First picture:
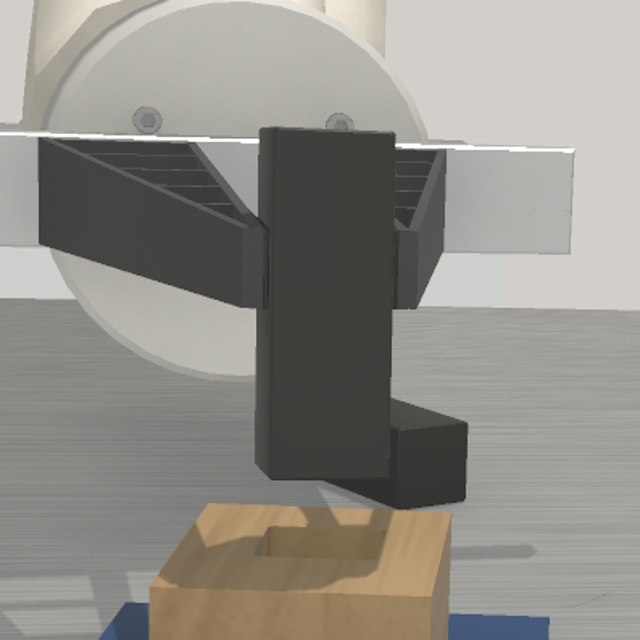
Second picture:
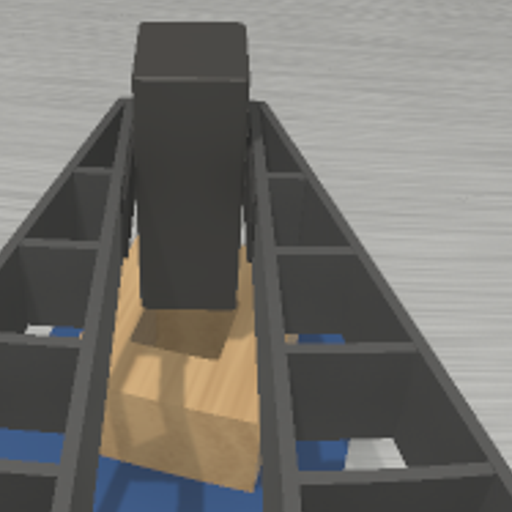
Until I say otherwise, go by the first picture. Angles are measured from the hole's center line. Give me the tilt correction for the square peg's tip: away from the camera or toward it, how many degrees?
Away from the camera, 5°
